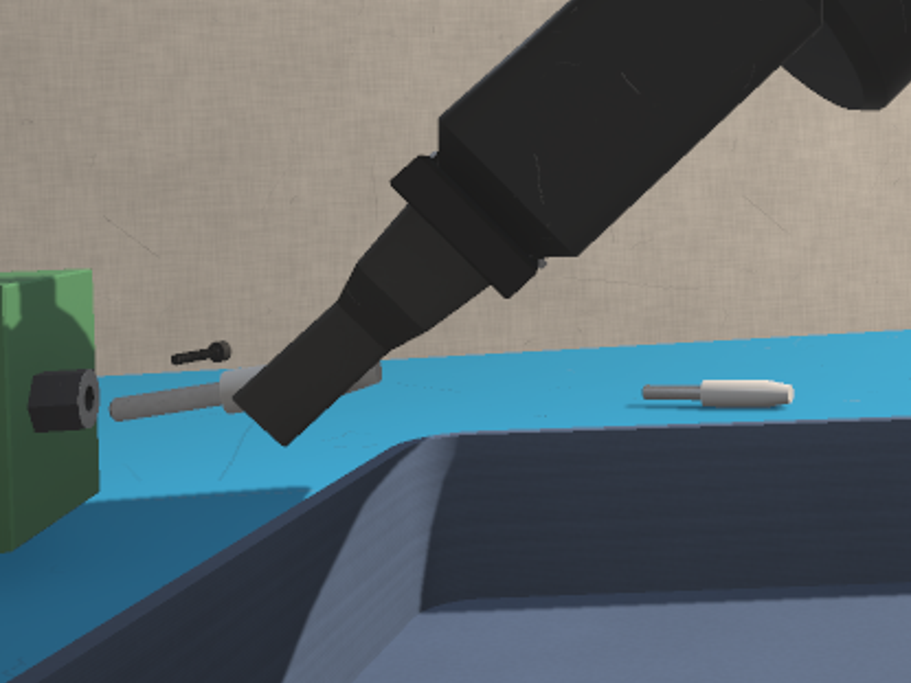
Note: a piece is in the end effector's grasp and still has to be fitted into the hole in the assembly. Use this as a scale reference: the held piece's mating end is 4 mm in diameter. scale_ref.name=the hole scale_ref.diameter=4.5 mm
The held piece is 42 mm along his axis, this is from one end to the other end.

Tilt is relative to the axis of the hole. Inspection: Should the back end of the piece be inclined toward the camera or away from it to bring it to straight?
The back end should be inclined 5.9° away from the camera.

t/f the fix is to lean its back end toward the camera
false

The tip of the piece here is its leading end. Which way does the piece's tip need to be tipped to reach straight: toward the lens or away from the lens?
Toward the lens, by 5.9°.

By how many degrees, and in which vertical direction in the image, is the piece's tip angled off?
5.5° down

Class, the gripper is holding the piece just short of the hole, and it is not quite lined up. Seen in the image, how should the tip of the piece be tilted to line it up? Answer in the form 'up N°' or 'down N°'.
up 5.5°

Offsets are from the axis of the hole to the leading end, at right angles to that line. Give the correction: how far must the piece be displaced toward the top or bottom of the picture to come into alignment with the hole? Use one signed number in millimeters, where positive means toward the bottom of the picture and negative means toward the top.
-2.2 mm
